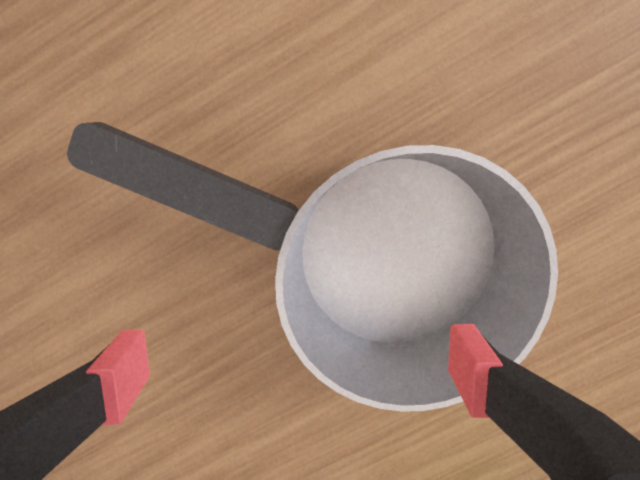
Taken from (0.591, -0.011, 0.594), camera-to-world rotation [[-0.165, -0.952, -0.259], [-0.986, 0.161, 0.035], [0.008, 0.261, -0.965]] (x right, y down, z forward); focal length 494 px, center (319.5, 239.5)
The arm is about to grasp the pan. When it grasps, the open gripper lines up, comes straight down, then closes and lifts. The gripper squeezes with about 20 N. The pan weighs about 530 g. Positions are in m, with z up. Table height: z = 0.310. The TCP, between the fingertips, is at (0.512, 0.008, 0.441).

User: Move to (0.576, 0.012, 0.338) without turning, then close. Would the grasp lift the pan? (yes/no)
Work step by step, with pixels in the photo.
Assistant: Open fingertips: (174, 146) and (376, 143)
Their height above the table: 0.028 m
Way in: a finger hits the pan at (402, 147).
Answer: no

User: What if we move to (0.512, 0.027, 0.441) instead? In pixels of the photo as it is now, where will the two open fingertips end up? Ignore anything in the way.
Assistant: (93, 362) and (393, 357)

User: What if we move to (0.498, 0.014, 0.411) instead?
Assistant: (167, 352) and (419, 348)

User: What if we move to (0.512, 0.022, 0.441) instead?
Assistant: (107, 360) and (408, 354)

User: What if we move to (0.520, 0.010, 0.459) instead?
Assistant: (116, 361) and (455, 355)

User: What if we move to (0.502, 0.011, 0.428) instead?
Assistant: (158, 364) and (435, 359)

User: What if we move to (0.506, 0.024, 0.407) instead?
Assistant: (140, 333) and (390, 329)

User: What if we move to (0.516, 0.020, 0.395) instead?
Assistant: (153, 299) and (392, 295)
